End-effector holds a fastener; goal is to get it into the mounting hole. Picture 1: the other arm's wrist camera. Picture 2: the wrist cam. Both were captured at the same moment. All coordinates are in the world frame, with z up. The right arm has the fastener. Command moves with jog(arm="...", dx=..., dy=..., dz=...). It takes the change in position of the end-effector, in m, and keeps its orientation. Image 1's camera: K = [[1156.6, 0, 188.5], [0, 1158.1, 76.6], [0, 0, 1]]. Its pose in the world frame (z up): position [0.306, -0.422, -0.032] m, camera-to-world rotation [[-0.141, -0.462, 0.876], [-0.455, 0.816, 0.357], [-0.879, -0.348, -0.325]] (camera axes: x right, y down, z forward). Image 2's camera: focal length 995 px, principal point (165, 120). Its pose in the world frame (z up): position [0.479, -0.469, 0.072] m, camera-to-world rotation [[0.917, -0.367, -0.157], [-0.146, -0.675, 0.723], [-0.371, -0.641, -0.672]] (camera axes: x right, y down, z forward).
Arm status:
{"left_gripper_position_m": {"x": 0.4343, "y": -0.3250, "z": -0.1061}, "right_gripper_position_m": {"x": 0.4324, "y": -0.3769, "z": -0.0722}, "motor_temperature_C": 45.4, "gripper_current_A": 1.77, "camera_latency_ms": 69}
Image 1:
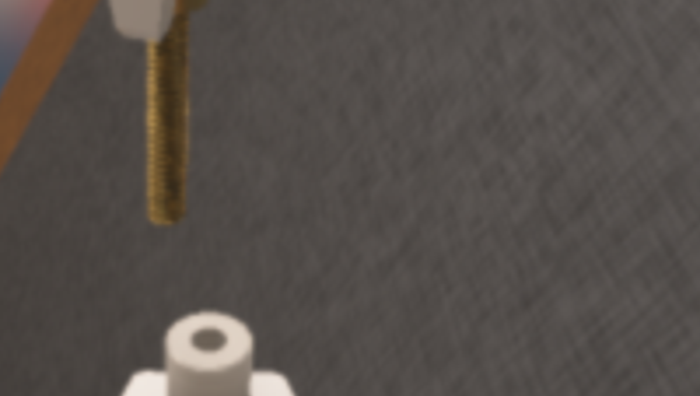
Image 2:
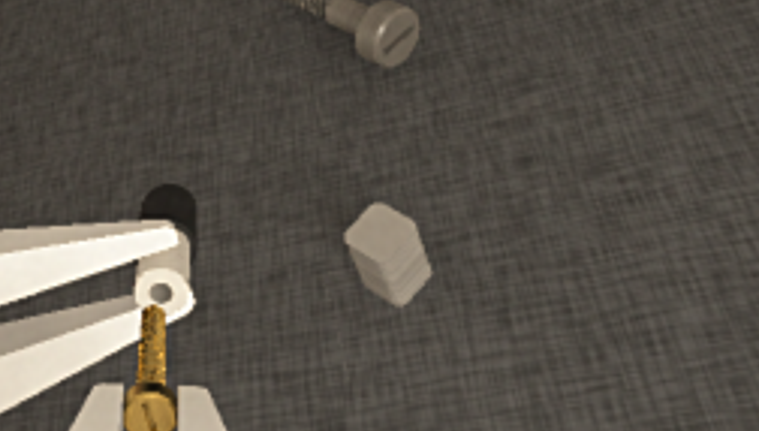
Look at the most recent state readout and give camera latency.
69 ms

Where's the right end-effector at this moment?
{"x": 0.4324, "y": -0.3769, "z": -0.0722}

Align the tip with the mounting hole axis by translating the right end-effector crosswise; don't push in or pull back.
jog(arm="right", dx=-0.0017, dy=-0.0025, dz=-0.0048)
